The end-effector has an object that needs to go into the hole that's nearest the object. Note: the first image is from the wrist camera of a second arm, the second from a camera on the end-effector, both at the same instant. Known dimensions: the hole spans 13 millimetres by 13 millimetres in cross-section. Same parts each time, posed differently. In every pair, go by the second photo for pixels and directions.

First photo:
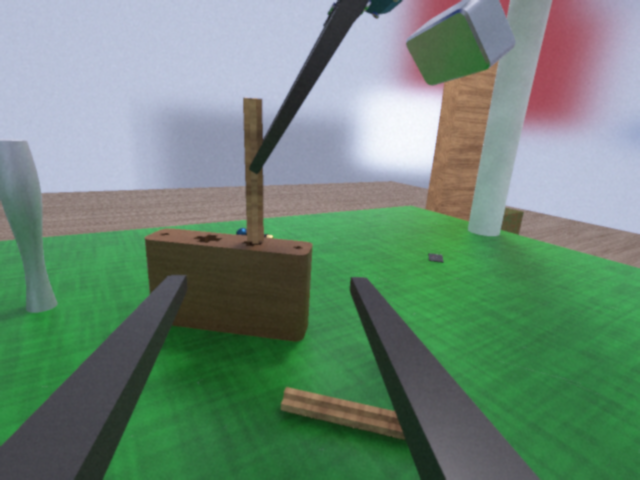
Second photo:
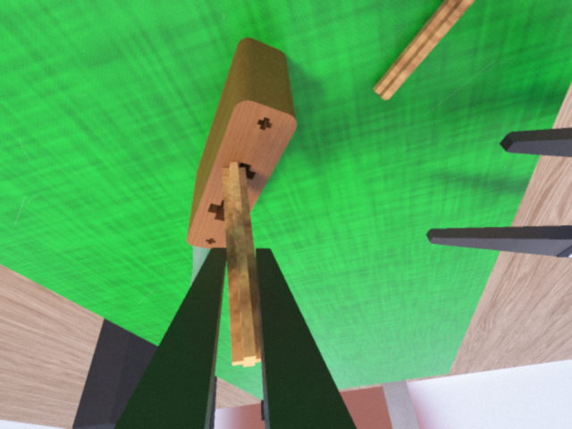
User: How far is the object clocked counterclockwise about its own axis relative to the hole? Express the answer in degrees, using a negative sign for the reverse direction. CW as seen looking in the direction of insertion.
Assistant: 18
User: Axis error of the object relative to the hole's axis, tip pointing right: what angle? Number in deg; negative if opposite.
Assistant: -5
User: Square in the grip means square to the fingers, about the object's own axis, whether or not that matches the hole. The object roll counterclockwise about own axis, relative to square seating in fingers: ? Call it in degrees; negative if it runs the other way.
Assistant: 0
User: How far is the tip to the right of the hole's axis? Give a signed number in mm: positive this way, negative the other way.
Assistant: -4.3
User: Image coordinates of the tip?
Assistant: (233, 170)
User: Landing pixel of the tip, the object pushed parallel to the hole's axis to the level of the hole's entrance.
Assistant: (233, 169)
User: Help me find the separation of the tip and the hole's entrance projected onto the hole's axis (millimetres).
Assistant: 0.7

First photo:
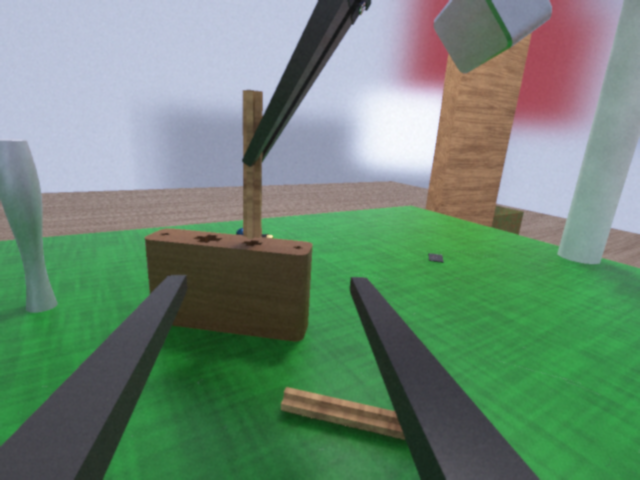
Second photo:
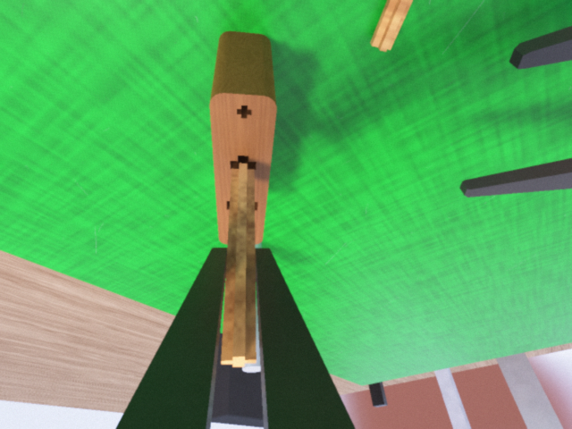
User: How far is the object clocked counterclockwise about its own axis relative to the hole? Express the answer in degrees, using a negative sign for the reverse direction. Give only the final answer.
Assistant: 0
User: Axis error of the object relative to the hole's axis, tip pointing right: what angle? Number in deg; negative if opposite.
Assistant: 0
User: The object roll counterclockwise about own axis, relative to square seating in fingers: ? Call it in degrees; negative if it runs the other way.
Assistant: 0
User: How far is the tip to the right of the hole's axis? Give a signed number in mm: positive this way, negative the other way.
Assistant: 0.0
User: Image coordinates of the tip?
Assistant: (242, 171)
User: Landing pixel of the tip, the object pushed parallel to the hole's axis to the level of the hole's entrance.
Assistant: (243, 165)
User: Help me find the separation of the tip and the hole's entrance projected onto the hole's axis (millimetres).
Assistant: 4.7
